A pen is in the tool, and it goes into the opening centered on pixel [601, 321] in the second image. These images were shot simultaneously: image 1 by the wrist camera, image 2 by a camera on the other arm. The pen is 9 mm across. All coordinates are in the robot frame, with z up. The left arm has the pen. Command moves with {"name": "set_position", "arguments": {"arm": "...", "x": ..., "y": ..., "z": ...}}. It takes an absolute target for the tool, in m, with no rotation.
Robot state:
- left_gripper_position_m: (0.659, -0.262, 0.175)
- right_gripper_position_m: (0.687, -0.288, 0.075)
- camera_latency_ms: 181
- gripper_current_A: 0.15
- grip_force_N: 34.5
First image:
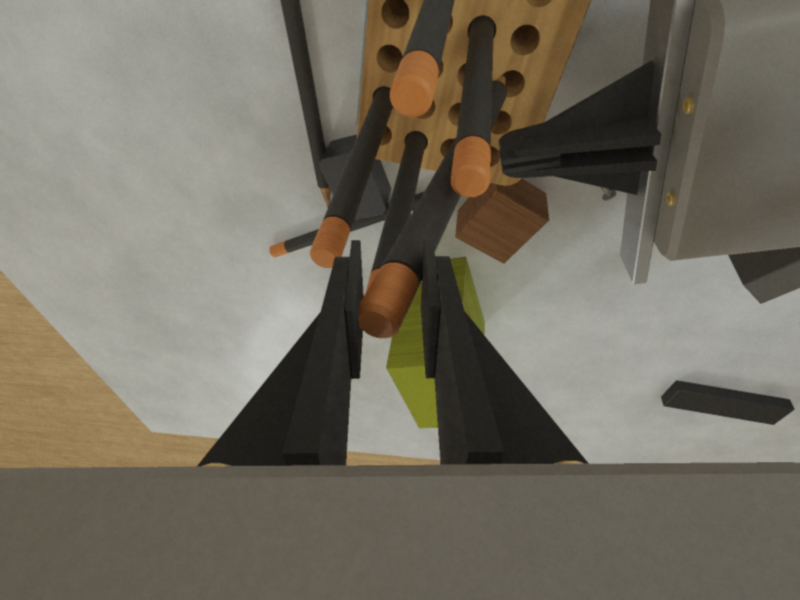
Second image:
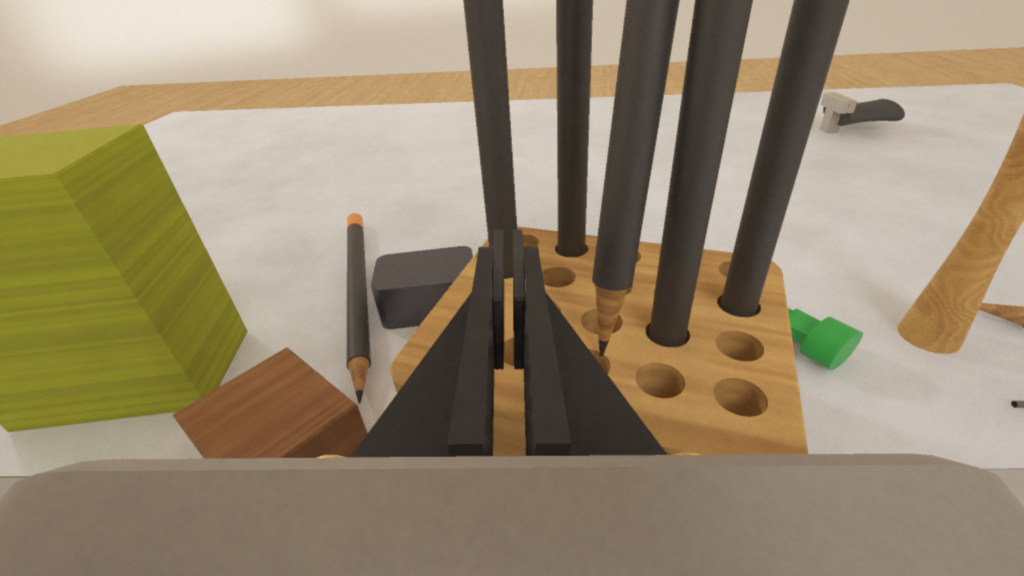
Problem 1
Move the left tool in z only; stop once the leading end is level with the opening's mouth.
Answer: {"name": "set_position", "arguments": {"arm": "left", "x": 0.659, "y": -0.262, "z": 0.175}}
